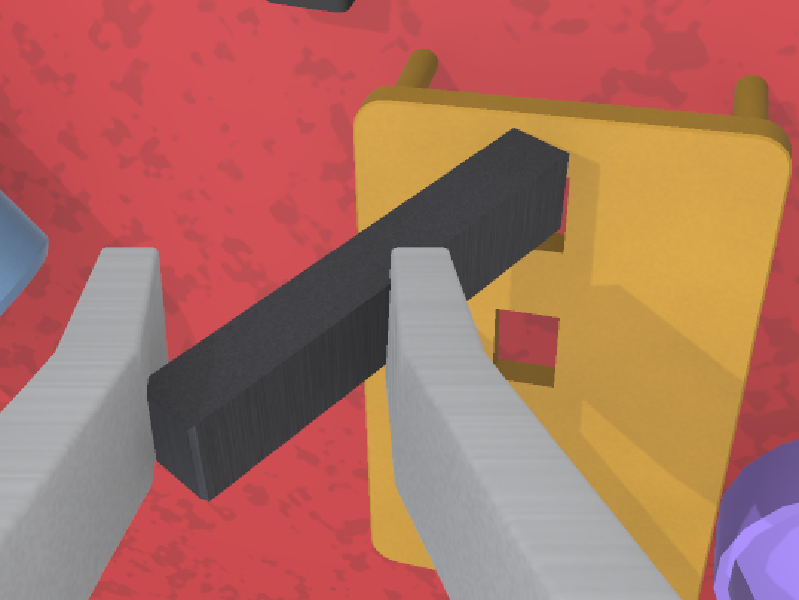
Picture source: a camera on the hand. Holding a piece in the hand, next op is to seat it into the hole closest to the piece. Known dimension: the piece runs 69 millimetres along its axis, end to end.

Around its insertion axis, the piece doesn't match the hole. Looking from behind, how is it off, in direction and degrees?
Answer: Clockwise by 3°

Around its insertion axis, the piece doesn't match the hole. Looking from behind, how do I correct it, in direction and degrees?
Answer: Counter-clockwise by 3°

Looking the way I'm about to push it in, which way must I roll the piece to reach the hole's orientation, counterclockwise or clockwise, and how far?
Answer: Counterclockwise, 3°.

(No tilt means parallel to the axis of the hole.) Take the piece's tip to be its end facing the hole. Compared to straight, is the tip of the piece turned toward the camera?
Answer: Yes

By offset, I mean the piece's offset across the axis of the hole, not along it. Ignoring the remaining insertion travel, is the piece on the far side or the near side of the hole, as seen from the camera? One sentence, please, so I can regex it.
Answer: It is on the near side.

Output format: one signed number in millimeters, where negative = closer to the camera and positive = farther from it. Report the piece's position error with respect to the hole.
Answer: -8.8

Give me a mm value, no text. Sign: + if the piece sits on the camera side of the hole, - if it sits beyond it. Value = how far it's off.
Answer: 8.8

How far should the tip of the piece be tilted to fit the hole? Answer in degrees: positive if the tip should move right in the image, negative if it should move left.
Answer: -27°

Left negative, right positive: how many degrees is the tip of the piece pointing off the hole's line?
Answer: 27°
